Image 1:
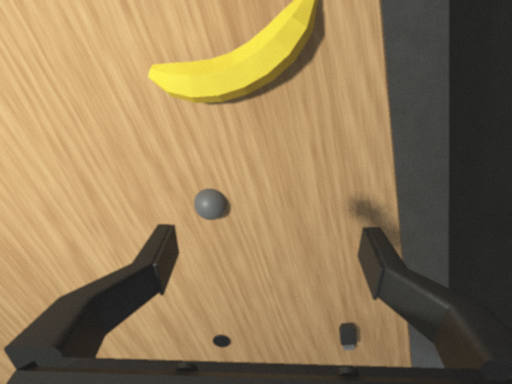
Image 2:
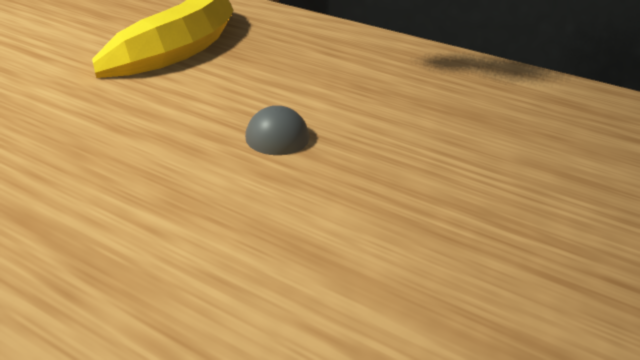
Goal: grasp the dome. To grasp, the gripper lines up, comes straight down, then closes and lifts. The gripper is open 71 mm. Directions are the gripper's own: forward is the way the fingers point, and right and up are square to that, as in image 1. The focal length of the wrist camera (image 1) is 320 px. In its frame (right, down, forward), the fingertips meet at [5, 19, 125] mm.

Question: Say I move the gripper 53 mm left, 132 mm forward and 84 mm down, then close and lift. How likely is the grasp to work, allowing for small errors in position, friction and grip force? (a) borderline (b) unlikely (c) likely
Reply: b

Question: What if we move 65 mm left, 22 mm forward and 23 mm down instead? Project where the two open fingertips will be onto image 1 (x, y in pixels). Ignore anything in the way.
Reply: [64, 246] and [207, 249]

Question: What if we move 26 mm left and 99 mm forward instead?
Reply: [176, 147] and [283, 147]

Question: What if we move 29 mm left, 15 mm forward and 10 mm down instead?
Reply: [124, 234] and [281, 237]

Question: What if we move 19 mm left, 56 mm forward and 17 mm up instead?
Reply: [164, 146] and [301, 147]
